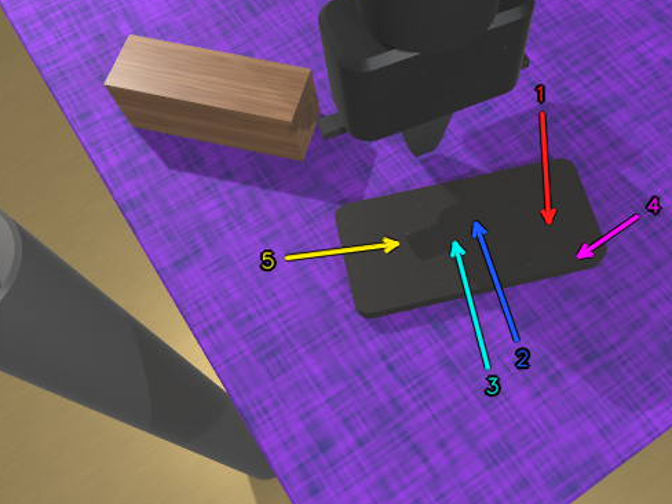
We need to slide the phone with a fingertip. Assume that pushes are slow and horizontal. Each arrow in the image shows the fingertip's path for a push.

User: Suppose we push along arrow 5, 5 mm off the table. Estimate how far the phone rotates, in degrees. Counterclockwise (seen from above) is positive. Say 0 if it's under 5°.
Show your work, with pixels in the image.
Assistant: The push goes from (286, 258) to (396, 243).
In the image, it goes mostly right.
The center of mass is at (468, 235).
The push's line passes through the center of mass.
Pushing right, through the center of mass, slides it with almost no turn.
Answer: 0
